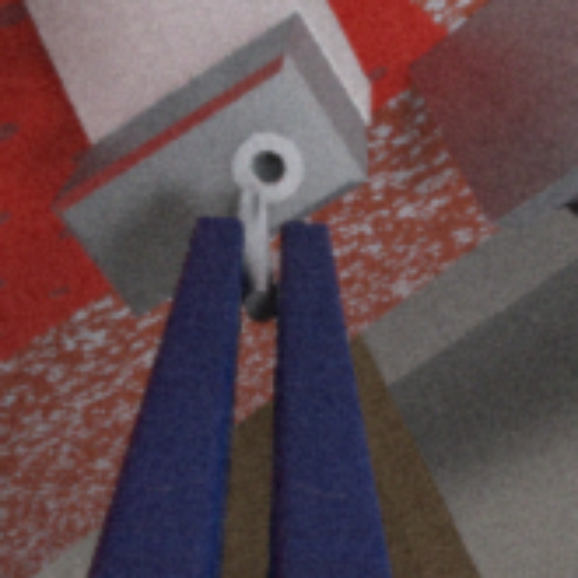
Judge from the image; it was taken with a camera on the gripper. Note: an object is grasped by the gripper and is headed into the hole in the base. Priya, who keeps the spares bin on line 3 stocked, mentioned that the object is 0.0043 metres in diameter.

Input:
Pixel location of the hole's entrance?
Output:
(267, 168)
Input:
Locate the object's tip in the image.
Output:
(250, 203)
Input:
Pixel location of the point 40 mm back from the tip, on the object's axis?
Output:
(259, 285)
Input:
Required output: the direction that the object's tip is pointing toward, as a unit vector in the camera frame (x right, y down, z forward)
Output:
[-0.10, -0.44, 0.90]
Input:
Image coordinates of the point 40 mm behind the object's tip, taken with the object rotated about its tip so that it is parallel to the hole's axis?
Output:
(224, 301)
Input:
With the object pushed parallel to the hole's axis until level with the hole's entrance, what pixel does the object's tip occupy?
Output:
(252, 198)
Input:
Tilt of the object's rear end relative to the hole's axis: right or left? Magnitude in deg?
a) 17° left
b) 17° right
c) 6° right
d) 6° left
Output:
c
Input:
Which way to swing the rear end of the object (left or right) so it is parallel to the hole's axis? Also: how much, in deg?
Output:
Left, 6°
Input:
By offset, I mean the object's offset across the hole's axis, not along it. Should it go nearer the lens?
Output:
Yes
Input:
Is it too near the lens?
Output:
No
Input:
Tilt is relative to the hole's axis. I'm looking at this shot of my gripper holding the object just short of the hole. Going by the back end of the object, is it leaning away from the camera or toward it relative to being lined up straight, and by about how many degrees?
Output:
Toward the camera, 5°
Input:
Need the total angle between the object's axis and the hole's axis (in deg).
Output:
7°
